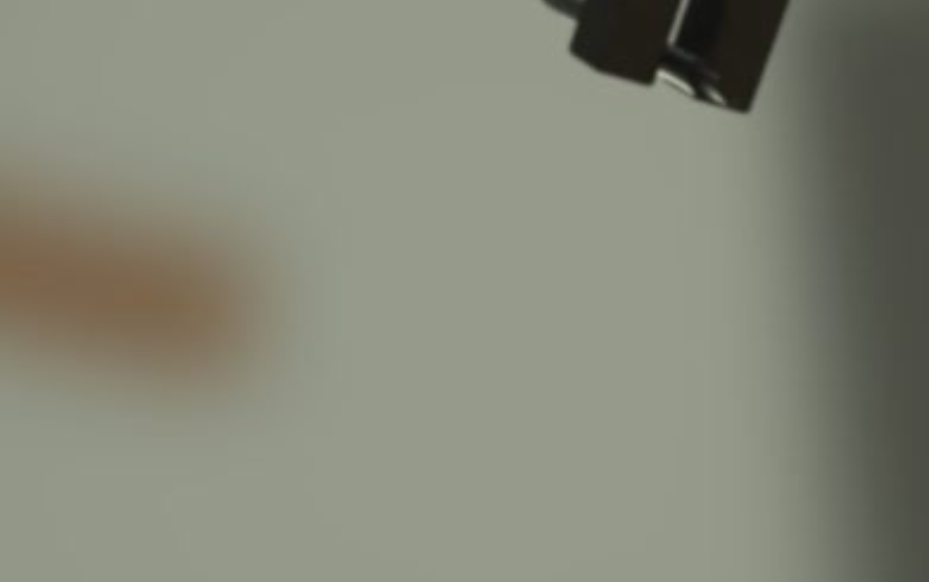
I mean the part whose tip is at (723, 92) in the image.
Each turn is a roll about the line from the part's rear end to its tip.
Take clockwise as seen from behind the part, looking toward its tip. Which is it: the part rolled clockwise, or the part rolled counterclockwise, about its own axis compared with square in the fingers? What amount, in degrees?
30° counterclockwise
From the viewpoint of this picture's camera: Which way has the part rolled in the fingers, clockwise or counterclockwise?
Clockwise
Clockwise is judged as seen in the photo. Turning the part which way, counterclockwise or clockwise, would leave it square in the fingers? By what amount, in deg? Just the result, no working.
30° counterclockwise
